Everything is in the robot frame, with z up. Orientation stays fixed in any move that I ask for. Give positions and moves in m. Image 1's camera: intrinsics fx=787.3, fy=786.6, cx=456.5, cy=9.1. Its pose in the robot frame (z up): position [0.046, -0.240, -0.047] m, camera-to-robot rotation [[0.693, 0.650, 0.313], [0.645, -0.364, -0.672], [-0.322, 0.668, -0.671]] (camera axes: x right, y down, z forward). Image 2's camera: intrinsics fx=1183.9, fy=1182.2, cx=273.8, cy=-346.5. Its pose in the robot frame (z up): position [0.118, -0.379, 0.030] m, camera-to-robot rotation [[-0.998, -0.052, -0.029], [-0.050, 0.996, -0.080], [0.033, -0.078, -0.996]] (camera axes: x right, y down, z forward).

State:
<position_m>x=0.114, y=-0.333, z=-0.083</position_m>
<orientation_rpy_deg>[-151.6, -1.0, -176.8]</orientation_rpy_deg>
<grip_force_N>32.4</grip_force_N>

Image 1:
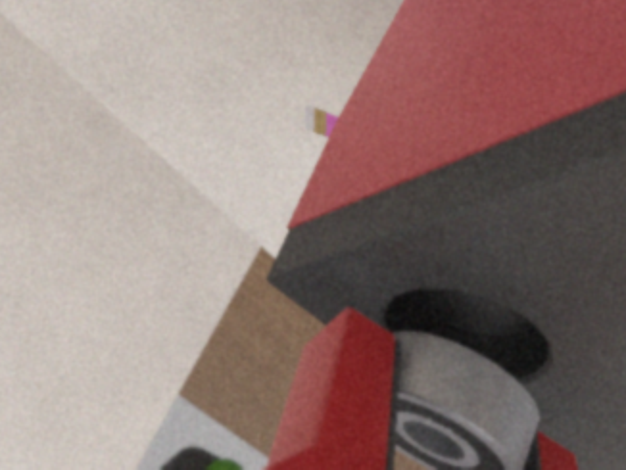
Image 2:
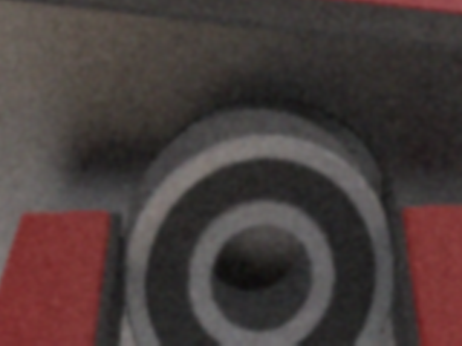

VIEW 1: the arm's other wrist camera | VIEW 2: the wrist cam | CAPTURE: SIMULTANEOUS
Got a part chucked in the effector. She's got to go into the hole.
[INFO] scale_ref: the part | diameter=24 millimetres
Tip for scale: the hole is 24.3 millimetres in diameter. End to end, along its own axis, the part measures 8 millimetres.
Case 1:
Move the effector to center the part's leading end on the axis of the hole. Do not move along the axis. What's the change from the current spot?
x=-0.002, y=0.001, z=0.000
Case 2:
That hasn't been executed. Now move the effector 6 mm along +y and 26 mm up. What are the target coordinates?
x=0.114, y=-0.327, z=-0.057
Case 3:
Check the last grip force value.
32.4 N
